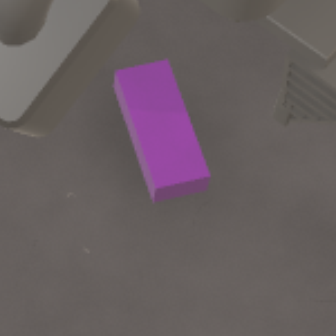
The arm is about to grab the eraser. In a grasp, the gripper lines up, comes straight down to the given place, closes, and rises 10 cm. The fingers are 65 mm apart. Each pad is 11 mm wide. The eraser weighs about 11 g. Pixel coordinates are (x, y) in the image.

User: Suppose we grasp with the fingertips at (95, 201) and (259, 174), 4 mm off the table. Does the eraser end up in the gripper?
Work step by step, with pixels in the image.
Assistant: Way in: clear.
The fingers overlap it by 8 mm from their tips.
Width at the pads: 21 mm
Once gripped, the pads press on it head-on.
Weight: about 11 g
Center of mass: (160, 129), 25 mm horizontally from the middle of where it's gripped
The pads can hold that.
Answer: Yes
